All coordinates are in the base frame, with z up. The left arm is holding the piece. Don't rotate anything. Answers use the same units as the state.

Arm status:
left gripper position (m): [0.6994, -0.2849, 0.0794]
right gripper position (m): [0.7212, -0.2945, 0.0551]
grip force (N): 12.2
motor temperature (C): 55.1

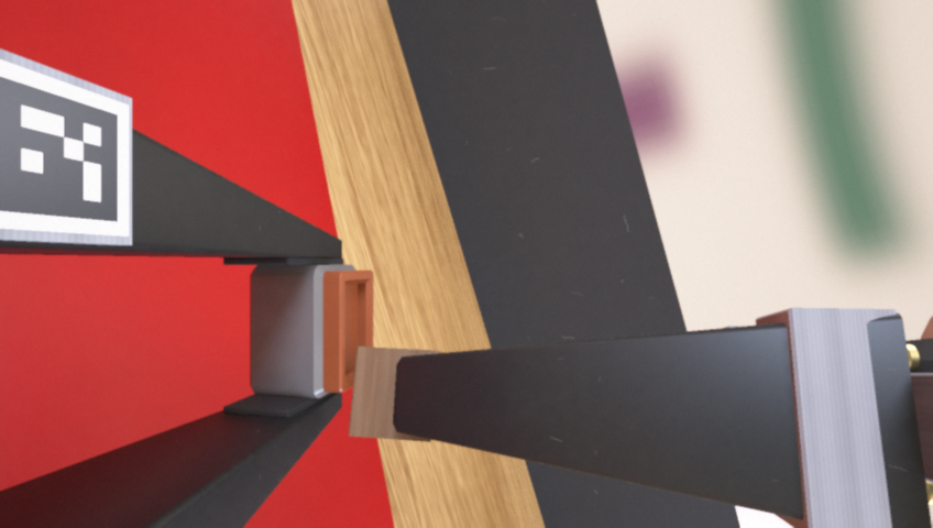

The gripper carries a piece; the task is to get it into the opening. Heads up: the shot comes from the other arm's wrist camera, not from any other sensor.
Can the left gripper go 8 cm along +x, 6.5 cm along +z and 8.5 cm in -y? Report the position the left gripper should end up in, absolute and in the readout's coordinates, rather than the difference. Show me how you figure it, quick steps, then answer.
Now at [0.6994, -0.2849, 0.0794]
Move by [0.0800, -0.0850, 0.0650]
x: 0.6994 + 0.0800 = 0.7794
y: -0.2849 - 0.0850 = -0.3699
z: 0.0794 + 0.0650 = 0.1444
Final answer: [0.7794, -0.3699, 0.1444]
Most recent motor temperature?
55.1 C
